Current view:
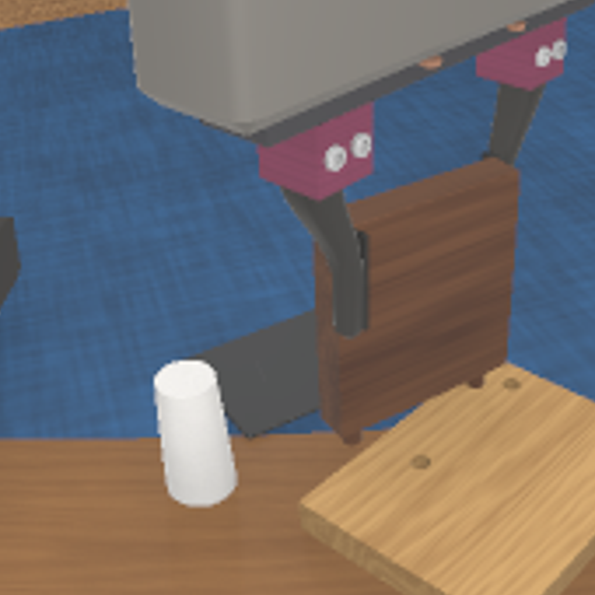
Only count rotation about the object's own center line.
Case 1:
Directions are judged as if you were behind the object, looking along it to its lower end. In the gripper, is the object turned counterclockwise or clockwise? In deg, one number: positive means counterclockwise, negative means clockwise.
-15

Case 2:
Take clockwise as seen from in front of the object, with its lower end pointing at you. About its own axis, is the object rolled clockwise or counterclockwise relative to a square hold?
Counterclockwise
